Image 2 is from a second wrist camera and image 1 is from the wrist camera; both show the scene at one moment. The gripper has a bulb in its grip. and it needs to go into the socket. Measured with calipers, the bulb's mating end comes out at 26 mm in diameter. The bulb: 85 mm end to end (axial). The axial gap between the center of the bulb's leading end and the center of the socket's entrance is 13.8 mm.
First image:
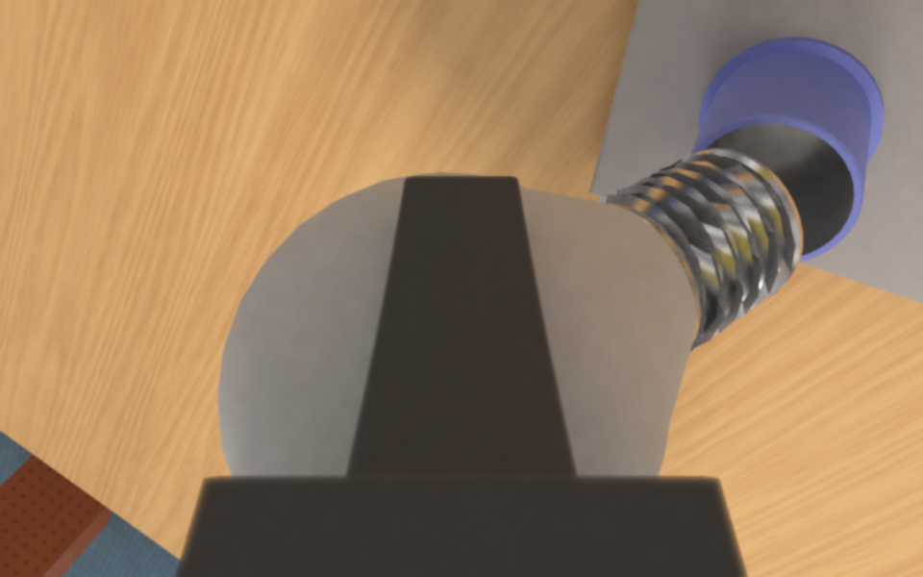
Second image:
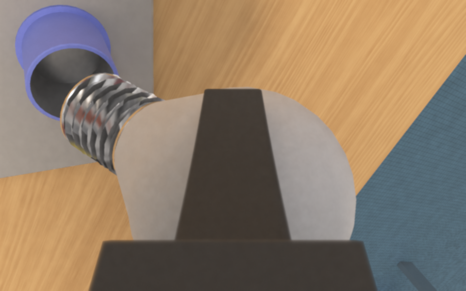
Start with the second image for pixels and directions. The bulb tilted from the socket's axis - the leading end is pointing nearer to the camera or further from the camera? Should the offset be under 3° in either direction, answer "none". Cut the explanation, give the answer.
none
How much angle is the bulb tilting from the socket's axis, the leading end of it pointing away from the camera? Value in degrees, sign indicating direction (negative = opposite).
-1
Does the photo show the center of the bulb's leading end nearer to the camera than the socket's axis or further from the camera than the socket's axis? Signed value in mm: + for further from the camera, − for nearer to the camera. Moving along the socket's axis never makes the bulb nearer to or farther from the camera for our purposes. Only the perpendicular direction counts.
2.2
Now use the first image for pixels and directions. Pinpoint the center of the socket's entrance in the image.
[768, 195]
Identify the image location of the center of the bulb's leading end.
[733, 222]
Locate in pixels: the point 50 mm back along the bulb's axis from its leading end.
[494, 364]
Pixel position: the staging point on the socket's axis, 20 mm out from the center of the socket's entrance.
[750, 261]
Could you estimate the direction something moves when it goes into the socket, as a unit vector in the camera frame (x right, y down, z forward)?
[0.39, -0.58, 0.71]
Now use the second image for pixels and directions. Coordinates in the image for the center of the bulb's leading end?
[95, 110]
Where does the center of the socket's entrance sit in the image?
[74, 85]
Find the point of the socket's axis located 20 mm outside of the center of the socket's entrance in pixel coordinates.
[83, 118]
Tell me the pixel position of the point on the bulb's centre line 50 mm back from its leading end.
[216, 183]
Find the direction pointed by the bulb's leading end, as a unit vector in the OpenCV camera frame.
[-0.77, -0.41, 0.49]
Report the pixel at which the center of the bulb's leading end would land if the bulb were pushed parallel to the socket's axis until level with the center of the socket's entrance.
[88, 88]
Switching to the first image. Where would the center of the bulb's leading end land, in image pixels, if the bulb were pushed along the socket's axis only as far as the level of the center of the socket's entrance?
[746, 179]
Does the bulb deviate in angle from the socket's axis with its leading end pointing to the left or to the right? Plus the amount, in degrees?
Right, 27°
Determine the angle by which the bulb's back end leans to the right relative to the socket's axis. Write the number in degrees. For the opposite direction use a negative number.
-27
